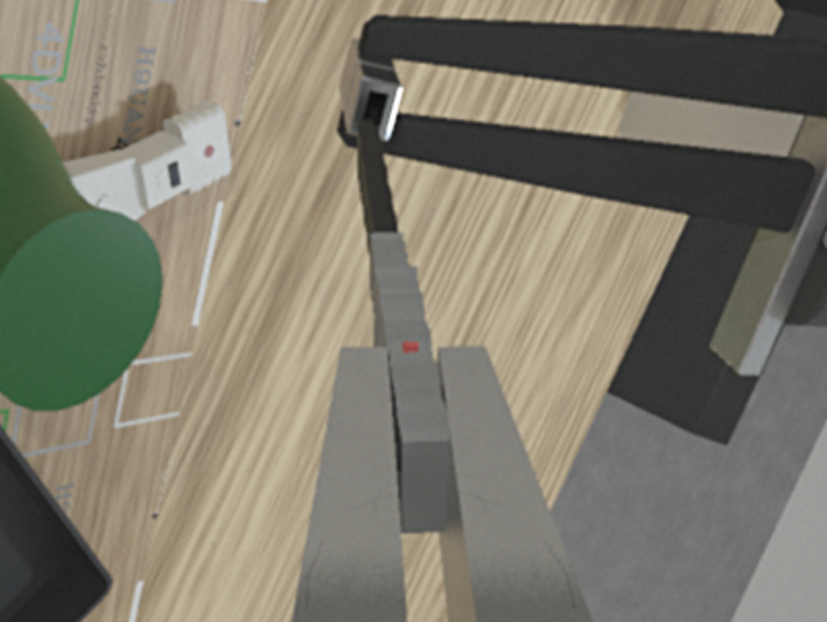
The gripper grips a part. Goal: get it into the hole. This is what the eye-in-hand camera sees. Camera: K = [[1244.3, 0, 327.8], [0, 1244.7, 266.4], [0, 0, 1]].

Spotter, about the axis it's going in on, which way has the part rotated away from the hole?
Counterclockwise

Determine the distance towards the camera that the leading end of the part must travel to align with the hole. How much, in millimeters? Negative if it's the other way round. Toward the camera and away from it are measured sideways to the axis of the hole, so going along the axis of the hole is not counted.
+1.9

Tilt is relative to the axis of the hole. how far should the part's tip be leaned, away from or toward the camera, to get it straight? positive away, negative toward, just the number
+4°

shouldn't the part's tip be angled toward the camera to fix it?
no

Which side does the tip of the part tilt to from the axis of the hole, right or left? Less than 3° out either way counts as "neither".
neither

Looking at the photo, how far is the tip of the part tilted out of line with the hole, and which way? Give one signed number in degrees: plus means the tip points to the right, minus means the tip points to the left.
2°

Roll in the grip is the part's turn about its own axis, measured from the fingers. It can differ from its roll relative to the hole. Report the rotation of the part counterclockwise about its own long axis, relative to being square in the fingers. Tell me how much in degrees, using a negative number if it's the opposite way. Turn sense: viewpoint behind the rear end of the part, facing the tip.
0
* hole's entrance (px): [374, 110]
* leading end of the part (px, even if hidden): [365, 133]
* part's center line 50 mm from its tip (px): [393, 304]
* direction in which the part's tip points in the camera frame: [-0.04, -0.51, 0.86]
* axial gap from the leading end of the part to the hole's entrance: 4.2 mm
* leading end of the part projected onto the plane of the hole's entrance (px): [362, 124]
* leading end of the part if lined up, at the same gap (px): [377, 119]
